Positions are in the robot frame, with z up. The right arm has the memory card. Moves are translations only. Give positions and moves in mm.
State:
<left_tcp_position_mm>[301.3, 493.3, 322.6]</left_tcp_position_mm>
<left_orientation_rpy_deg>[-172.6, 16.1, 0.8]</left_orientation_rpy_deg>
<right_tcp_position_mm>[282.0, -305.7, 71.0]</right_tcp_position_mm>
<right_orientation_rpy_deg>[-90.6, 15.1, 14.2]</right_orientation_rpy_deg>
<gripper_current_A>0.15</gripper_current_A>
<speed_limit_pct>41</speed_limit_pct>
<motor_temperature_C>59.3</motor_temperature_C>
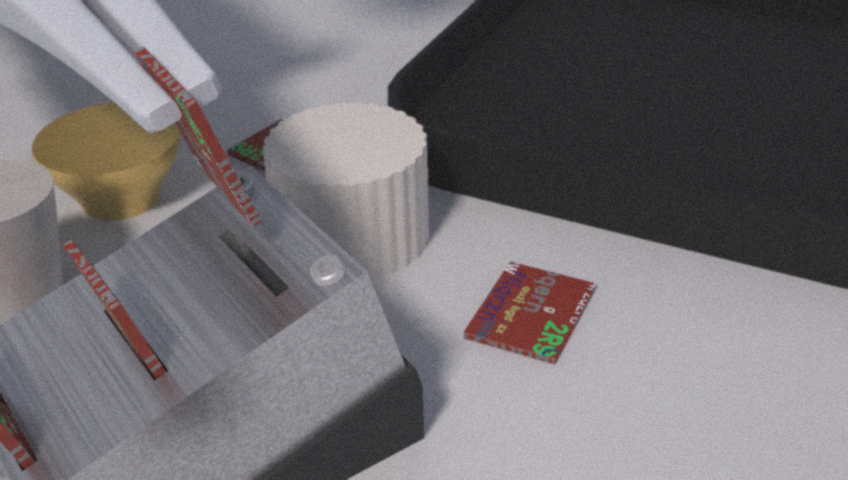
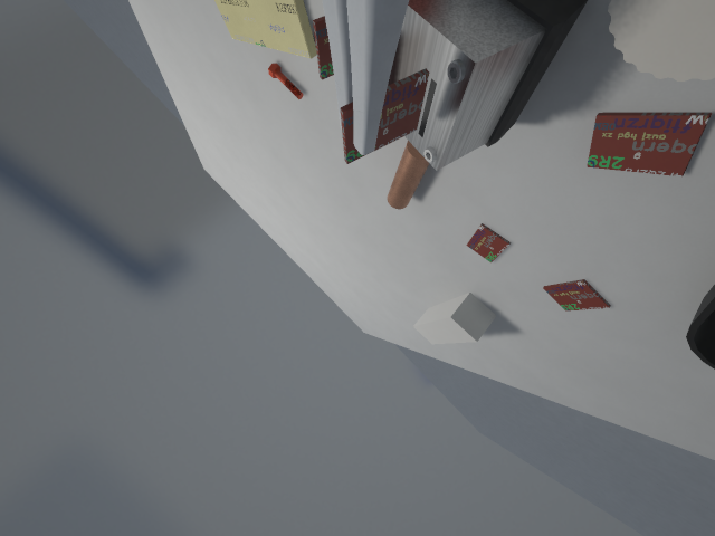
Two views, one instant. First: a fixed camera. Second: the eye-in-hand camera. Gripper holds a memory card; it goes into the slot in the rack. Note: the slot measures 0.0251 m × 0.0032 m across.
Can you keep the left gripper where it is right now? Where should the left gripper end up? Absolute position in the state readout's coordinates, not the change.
[301.3, 493.3, 322.6]
